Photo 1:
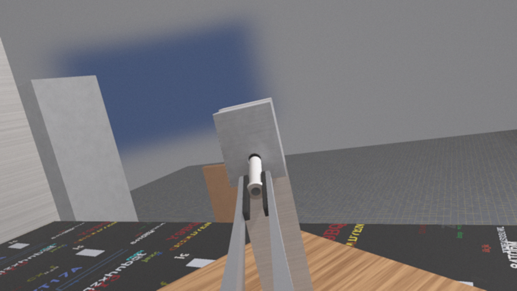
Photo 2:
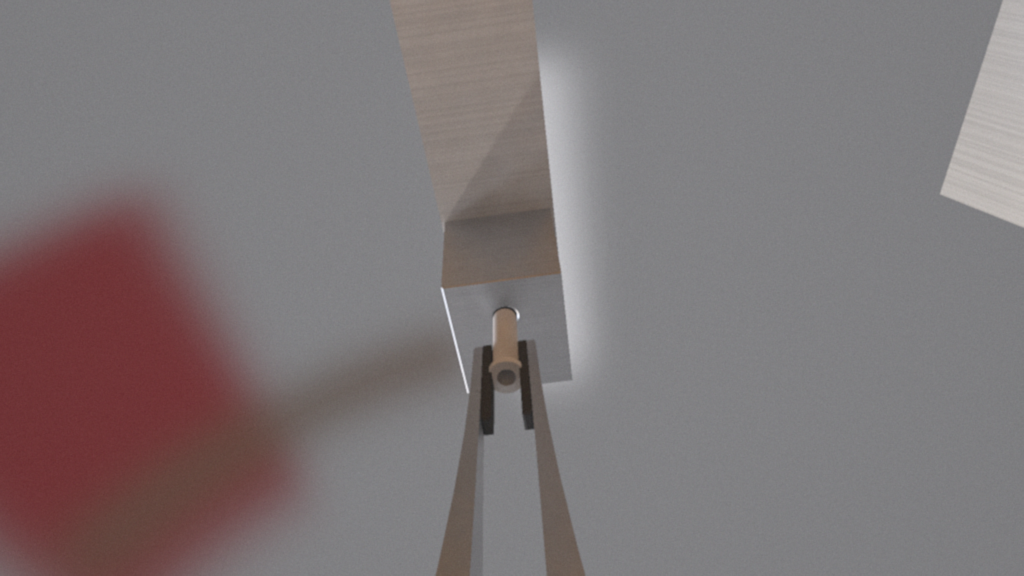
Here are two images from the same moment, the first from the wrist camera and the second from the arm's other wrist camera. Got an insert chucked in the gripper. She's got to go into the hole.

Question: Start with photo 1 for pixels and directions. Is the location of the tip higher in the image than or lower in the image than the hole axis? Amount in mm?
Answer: lower, 0.8 mm
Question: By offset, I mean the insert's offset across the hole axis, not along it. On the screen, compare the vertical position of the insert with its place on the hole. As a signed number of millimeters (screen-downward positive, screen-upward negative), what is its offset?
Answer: +0.8 mm
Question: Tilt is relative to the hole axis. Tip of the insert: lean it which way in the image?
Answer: Right
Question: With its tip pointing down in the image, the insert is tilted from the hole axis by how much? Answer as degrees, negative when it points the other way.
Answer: -15
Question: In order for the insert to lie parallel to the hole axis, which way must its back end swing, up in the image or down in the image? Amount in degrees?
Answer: up, 15 deg
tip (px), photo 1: (255, 162)
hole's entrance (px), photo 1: (254, 159)
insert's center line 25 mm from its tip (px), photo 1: (255, 186)
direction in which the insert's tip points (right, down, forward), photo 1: [-0.02, -0.40, 0.92]
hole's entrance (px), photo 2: (505, 316)
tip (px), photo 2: (504, 319)
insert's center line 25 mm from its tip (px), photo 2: (506, 367)
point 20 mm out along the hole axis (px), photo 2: (508, 370)
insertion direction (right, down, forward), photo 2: [-0.05, -0.63, 0.78]
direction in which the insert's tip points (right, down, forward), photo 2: [-0.02, -0.40, 0.92]
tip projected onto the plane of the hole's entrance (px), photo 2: (504, 314)
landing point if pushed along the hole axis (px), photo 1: (255, 161)
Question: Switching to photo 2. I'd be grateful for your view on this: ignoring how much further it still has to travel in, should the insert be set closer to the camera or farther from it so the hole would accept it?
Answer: farther
